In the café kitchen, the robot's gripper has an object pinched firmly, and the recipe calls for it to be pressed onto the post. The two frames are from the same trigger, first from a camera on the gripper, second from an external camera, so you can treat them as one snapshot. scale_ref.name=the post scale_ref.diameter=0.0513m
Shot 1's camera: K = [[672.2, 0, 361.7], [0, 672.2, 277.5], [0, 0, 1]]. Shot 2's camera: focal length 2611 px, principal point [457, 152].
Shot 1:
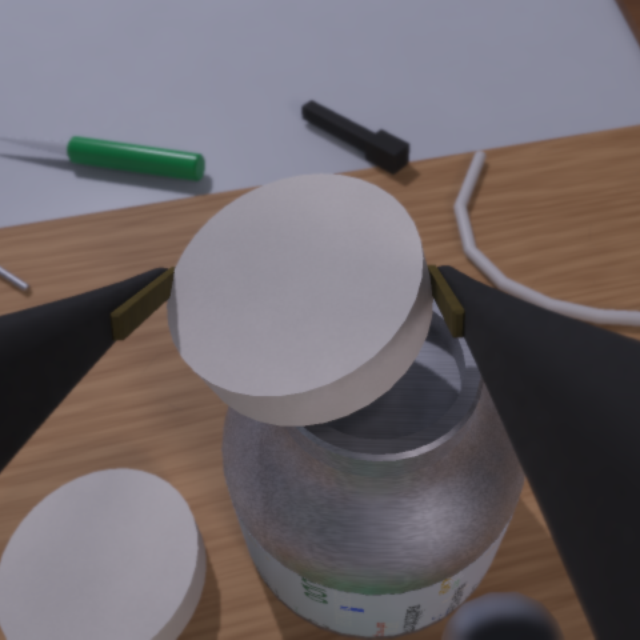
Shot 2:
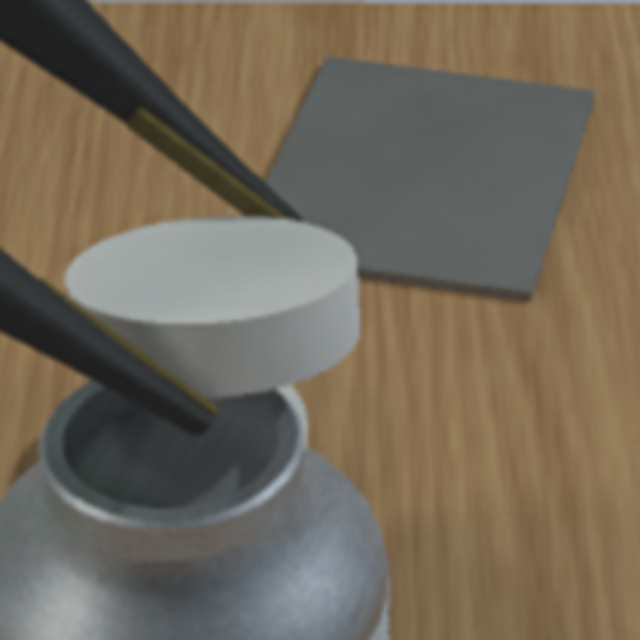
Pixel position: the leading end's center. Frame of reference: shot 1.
[311, 310]
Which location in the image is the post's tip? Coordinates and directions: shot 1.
[377, 360]
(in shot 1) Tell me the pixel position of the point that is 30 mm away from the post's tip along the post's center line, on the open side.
[381, 277]
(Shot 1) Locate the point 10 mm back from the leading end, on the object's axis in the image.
[298, 286]
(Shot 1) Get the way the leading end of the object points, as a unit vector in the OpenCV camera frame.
[0.22, 0.56, 0.80]
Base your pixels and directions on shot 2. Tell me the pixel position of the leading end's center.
[216, 339]
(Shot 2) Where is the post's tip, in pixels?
[171, 436]
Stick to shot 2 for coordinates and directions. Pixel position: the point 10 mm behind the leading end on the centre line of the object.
[213, 291]
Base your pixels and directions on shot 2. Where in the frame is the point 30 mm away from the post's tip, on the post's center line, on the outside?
[165, 313]
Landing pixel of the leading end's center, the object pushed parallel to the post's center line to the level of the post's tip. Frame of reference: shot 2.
[218, 392]
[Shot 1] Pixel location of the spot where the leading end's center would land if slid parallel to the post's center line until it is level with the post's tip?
[314, 343]
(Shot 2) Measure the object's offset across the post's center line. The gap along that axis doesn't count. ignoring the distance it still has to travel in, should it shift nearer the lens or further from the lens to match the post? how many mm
nearer the lens, 13.0 mm
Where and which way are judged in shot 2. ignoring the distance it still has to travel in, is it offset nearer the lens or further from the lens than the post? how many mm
further from the lens, 13.0 mm
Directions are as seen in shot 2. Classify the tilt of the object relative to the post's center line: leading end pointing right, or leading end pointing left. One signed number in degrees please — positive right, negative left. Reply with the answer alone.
1
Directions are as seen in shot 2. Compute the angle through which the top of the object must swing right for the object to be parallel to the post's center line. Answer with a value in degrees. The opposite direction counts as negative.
1
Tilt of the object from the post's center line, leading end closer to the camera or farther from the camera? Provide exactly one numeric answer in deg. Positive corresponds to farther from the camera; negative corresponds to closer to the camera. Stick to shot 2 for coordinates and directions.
-15
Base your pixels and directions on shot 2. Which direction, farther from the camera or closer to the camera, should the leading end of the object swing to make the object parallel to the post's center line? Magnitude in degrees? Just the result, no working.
15° farther
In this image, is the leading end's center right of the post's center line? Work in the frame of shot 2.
Yes
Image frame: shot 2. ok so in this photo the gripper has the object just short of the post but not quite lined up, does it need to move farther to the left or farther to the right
farther to the left
